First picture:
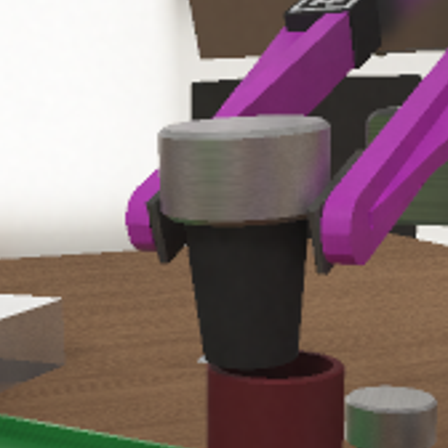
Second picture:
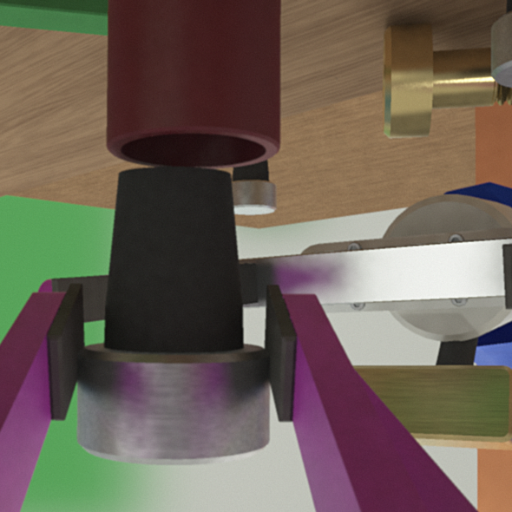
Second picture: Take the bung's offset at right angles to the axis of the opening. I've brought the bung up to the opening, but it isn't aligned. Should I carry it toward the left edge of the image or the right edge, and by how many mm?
The right edge, 2.5 mm
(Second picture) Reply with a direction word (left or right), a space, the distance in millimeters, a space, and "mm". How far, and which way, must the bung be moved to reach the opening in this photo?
right 2.5 mm
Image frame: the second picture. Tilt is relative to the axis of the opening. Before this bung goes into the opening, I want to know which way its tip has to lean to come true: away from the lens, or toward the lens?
Away from the lens
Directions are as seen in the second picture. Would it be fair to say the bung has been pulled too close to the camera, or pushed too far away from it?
pushed
